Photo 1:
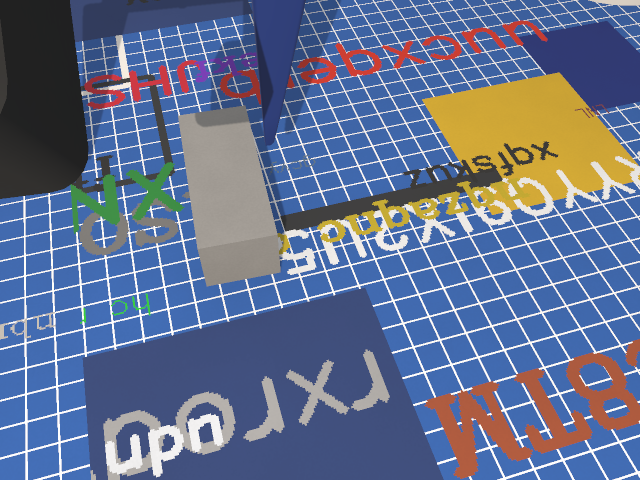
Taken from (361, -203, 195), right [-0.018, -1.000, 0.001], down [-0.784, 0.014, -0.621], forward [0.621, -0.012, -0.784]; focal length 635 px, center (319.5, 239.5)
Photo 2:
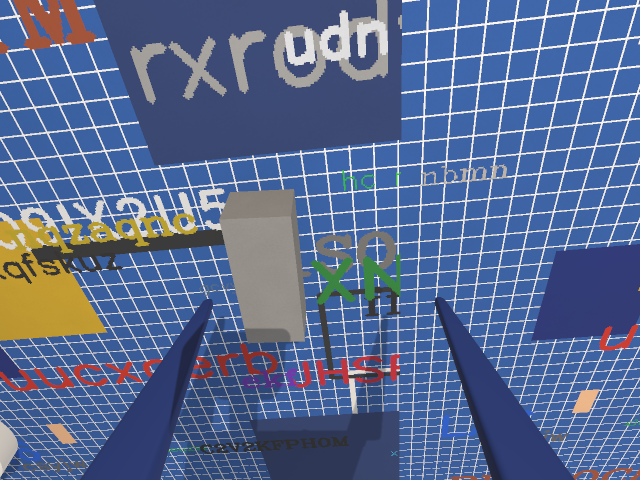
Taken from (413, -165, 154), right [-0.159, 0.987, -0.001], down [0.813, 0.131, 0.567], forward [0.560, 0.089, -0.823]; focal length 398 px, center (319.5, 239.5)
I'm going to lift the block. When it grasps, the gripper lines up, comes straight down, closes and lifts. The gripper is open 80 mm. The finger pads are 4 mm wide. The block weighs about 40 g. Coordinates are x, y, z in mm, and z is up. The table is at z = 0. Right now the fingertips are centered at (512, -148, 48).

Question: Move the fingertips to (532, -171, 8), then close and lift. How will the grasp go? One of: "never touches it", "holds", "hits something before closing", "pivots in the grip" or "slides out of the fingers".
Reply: holds

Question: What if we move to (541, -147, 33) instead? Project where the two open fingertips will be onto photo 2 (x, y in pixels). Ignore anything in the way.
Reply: (223, 326) and (407, 325)

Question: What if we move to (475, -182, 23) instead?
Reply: (133, 167) and (359, 165)

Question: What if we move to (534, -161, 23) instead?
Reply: (195, 295) and (376, 294)
